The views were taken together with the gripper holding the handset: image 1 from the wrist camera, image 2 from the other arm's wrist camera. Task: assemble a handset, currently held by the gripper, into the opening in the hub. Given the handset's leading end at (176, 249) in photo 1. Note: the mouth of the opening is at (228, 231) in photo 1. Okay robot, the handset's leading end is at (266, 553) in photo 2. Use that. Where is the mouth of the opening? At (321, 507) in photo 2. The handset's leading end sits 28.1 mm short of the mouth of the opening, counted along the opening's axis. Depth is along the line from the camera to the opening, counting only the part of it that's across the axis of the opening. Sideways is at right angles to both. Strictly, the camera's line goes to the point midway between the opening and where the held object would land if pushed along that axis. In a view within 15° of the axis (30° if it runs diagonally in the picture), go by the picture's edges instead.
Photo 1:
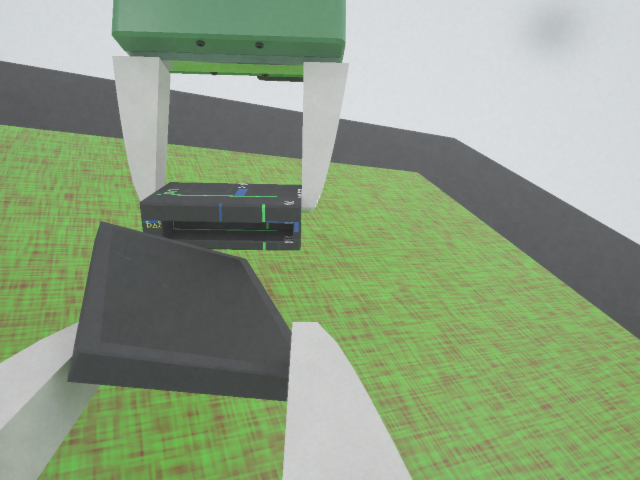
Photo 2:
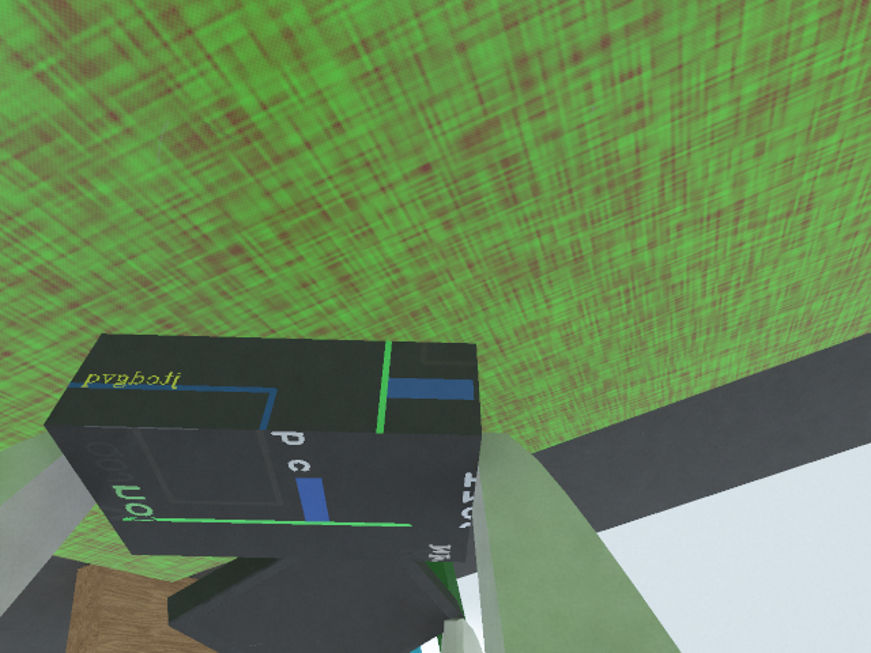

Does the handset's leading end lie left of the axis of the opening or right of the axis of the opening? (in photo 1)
left
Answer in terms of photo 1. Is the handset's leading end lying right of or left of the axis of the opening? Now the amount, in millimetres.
left, 20.0 mm
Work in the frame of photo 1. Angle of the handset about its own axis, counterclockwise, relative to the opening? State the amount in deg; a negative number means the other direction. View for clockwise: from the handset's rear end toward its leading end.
-22.8
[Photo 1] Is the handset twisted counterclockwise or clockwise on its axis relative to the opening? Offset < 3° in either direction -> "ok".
clockwise
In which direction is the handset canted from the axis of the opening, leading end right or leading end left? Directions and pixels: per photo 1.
left
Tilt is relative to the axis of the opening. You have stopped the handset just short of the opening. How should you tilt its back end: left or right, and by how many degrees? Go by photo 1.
Left, 20.8°
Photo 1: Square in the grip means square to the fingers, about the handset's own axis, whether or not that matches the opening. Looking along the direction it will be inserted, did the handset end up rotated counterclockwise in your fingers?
No
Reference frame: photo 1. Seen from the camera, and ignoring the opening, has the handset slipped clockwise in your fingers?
Yes
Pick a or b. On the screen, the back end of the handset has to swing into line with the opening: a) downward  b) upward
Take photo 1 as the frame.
b
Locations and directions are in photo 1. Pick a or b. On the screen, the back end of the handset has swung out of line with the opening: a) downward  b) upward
a
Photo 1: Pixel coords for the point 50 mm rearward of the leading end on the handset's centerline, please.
(188, 297)
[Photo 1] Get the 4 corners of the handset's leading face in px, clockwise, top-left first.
(101, 222), (244, 259), (239, 273), (96, 239)
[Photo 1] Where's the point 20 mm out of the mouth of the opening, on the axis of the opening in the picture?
(221, 244)
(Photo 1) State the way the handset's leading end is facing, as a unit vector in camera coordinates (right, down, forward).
[-0.38, -0.35, 0.86]
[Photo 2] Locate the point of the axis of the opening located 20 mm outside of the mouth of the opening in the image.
(328, 542)
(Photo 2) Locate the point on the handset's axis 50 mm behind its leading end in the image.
(337, 609)
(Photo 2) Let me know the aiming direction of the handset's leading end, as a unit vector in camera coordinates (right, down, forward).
[-0.33, -0.68, -0.66]
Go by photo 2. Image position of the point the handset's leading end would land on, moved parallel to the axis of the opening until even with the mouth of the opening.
(250, 505)
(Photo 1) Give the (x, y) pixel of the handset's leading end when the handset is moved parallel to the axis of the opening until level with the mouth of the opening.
(191, 231)
